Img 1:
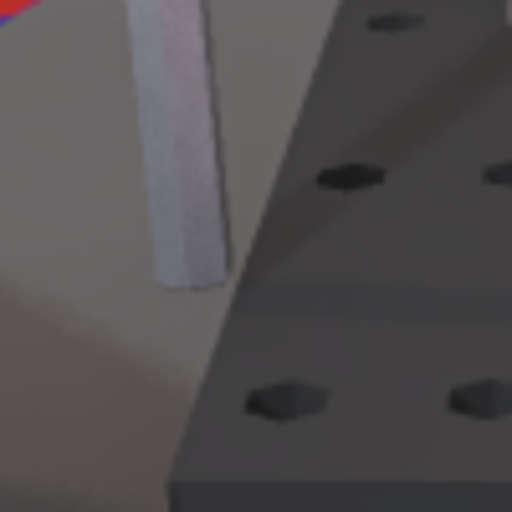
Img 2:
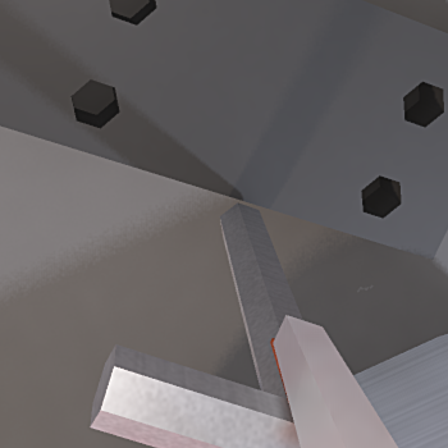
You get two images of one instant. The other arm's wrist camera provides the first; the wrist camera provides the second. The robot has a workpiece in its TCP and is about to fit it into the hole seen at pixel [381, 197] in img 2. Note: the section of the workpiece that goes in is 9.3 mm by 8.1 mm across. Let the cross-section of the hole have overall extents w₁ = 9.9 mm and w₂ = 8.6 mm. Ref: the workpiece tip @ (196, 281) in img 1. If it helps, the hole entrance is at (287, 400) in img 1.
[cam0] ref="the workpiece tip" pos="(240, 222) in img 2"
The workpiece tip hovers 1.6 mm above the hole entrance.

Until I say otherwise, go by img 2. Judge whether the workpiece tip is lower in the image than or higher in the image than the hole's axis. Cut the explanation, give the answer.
Lower
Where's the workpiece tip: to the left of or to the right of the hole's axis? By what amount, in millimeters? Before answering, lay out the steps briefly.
Tip at (240, 222), hole at (381, 197)
Gap along the axis ≈ 1.6 mm
Pushed straight in, it lands at (238, 220)
Its miss has a component of 141.9 px to the left
Scale that way ≈ 4.62 px/mm
Offset = 141.9 / 4.62 = 30.7 mm
So: Left, 30.7 mm
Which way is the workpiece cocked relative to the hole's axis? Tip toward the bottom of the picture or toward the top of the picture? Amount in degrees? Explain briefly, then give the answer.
Tip at (240, 222)
30 mm back along its center line: (261, 286)
If it were straight, that would be at (283, 288)
The difference has a component of 2.1 px toward the top of the picture
At about 5.38 px/mm, that's 2.1 / 5.38 = 0.4 mm
Its back end leans asin(0.4 / 30) = 1° that way, so its tip points toward the bottom of the picture
So: Down, 1 degree
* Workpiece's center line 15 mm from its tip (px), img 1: (183, 152)
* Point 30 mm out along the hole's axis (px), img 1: (265, 125)
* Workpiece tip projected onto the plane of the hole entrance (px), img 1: (197, 294)
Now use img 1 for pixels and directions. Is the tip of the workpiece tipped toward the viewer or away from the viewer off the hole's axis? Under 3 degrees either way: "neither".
Toward
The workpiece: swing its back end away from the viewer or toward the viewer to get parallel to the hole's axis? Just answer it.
Toward
